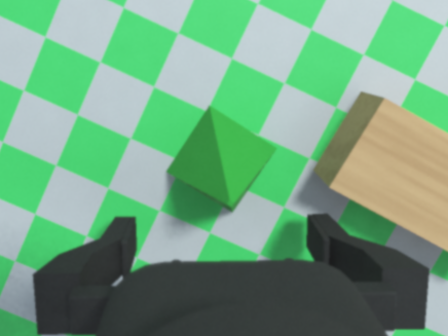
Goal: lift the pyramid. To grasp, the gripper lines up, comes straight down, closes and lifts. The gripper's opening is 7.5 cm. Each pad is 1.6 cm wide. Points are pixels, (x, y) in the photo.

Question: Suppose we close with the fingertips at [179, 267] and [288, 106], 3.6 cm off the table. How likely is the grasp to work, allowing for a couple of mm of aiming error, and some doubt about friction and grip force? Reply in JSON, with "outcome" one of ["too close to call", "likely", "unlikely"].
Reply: {"outcome": "likely"}
